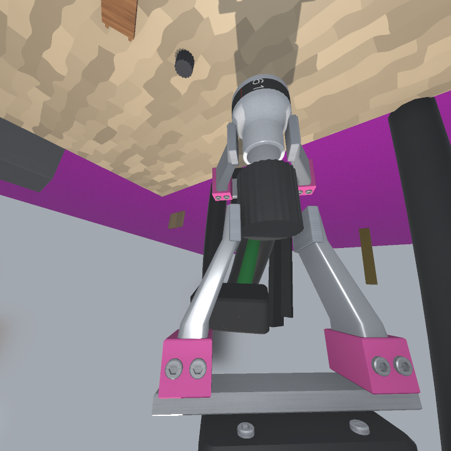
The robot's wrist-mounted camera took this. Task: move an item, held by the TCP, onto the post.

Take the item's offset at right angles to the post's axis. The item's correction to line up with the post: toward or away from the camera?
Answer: Away

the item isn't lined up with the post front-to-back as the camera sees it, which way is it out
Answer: forward, toward the camera
